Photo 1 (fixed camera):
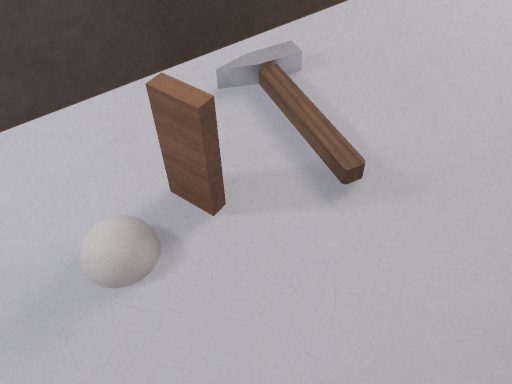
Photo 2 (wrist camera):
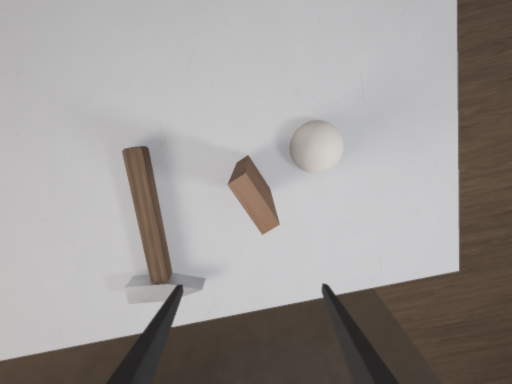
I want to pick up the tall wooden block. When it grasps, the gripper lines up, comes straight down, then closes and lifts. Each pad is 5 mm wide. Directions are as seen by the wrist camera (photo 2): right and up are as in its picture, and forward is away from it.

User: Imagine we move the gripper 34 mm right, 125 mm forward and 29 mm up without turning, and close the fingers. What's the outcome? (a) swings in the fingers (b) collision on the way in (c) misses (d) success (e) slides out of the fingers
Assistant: b

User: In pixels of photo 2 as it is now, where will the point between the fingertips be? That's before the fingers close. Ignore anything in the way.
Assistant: (290, 206)
